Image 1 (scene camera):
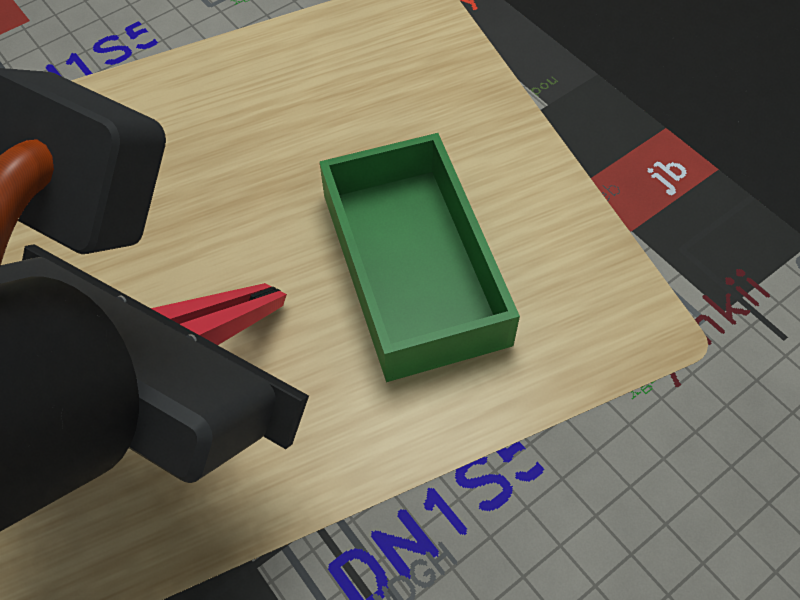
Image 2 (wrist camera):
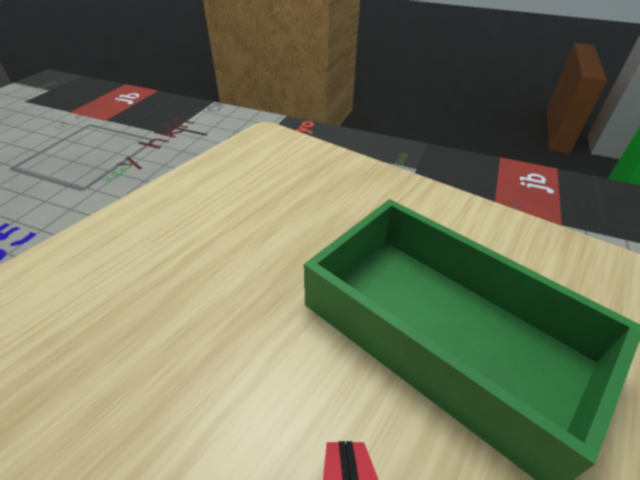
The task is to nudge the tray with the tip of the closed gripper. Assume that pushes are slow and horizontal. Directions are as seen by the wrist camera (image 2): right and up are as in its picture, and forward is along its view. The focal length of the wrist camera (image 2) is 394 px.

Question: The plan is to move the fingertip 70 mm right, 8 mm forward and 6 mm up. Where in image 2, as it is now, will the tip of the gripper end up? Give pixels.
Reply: [538, 419]

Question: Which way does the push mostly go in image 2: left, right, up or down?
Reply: right

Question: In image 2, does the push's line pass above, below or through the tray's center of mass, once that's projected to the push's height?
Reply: Below it

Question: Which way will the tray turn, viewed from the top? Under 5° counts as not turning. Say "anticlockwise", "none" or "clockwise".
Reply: anticlockwise
